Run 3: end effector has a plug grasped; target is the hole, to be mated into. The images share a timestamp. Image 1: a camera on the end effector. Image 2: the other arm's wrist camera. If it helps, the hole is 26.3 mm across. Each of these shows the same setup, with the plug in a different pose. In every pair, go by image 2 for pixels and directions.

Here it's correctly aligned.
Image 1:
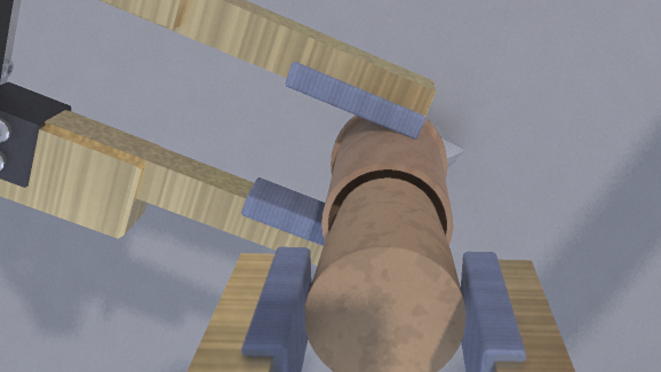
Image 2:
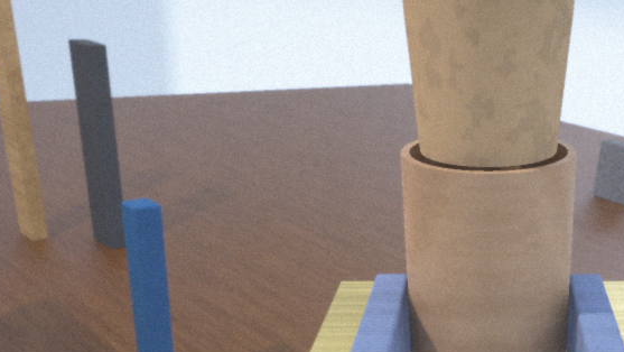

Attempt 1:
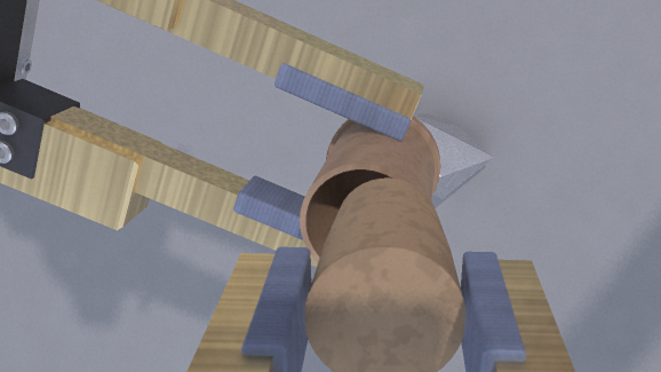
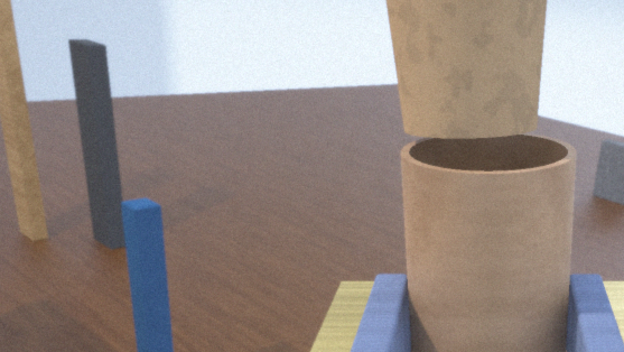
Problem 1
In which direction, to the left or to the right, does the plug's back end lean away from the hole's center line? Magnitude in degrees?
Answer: 1° left

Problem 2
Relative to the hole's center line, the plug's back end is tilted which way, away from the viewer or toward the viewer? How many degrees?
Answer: 5° away

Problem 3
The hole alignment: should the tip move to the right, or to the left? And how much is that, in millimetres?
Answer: 2.9 mm right
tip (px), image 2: (470, 128)

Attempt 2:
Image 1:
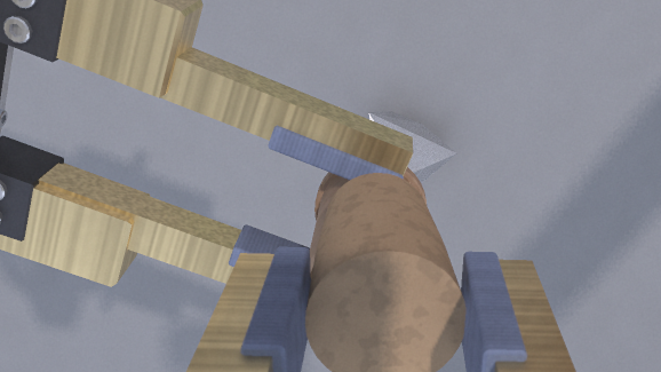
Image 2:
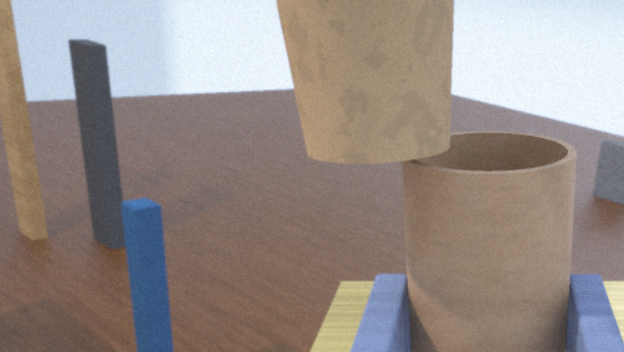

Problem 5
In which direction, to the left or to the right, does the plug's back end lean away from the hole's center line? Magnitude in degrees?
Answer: 1° left

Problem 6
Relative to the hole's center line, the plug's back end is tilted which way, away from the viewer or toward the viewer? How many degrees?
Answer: 3° away

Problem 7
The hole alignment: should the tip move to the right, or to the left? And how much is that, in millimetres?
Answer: 17.7 mm right
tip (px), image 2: (379, 149)

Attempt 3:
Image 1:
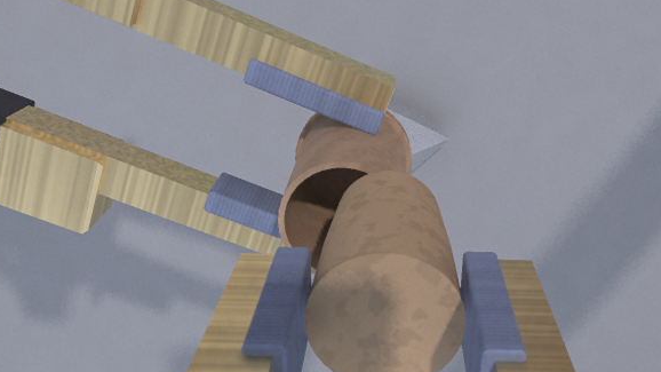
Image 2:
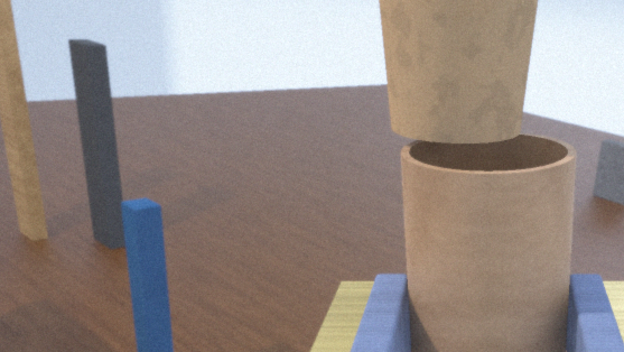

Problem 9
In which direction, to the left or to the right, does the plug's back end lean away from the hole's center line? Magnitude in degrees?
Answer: 2° right

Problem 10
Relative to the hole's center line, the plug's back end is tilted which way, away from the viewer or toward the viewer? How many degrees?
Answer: 1° away

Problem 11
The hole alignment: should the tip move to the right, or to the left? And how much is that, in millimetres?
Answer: 5.5 mm right
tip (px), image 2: (456, 129)

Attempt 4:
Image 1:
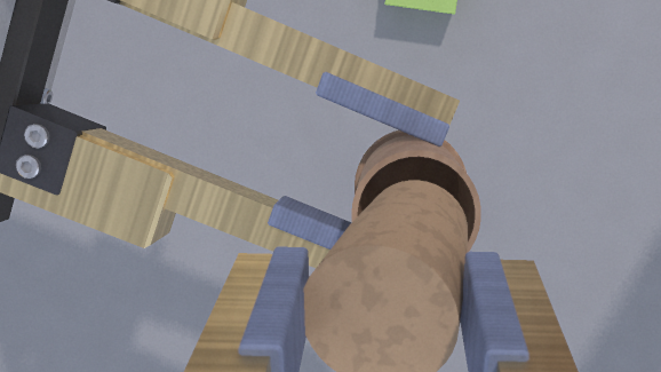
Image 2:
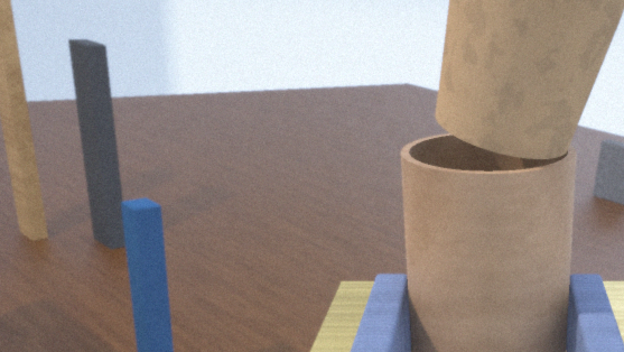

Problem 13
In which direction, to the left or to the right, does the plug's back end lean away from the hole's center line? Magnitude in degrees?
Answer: 14° right

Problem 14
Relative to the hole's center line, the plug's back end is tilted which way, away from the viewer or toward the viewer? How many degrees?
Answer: 6° toward

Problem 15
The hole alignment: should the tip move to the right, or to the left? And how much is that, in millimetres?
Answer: 2.3 mm left
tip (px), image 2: (502, 130)

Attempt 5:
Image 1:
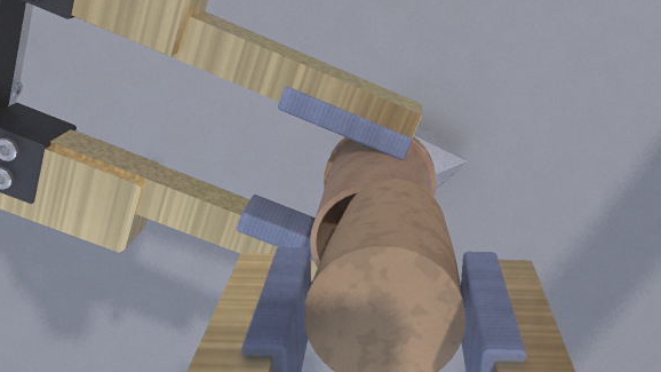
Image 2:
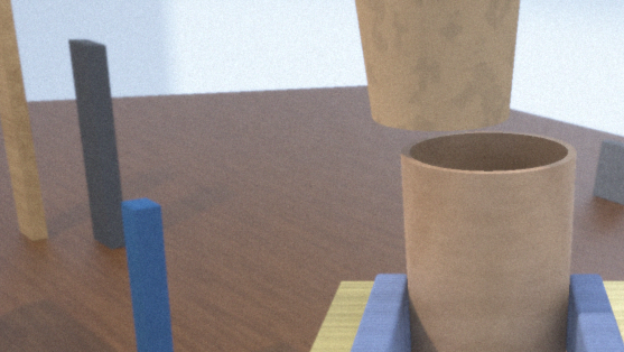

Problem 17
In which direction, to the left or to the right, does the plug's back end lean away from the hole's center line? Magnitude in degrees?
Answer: 0°

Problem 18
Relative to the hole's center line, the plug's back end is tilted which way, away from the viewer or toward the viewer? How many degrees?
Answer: 1° toward

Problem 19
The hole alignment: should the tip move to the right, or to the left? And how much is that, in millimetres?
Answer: 7.8 mm right
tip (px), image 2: (441, 115)
